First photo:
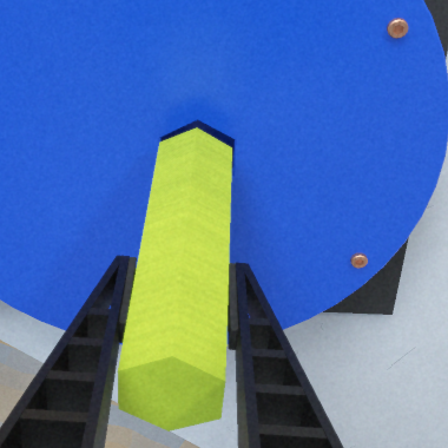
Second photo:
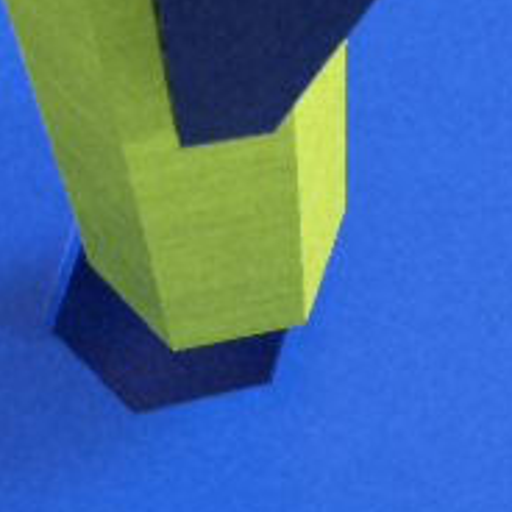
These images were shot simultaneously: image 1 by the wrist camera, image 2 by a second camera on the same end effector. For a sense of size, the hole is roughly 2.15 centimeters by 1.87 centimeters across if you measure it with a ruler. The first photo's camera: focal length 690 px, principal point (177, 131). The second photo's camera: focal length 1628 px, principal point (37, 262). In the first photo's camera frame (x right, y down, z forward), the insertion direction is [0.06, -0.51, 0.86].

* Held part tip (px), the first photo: (194, 162)
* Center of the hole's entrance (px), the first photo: (197, 157)
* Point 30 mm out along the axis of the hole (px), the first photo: (192, 232)
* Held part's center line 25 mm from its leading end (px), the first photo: (187, 232)
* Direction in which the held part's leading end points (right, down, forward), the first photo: [0.08, -0.55, 0.83]
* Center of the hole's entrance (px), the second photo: (172, 290)
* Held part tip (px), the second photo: (216, 235)
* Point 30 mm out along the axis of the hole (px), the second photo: (157, 103)
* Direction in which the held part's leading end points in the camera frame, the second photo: [0.17, 0.42, 0.89]
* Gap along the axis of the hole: 7.8 mm
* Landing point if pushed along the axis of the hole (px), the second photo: (216, 277)
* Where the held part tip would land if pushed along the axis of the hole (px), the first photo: (195, 145)

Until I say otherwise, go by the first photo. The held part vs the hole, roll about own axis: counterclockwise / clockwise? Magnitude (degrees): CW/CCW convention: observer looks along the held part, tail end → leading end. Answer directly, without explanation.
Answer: 3 degrees clockwise

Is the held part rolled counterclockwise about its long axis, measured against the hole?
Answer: No

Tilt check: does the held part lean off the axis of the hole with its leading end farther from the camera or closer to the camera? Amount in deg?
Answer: 3 degrees closer

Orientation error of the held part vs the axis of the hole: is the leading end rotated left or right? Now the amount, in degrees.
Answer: 1 degree right

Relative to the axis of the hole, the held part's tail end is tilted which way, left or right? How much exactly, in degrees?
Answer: 1 degree left

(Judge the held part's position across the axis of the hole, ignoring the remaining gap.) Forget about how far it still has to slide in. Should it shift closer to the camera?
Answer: No
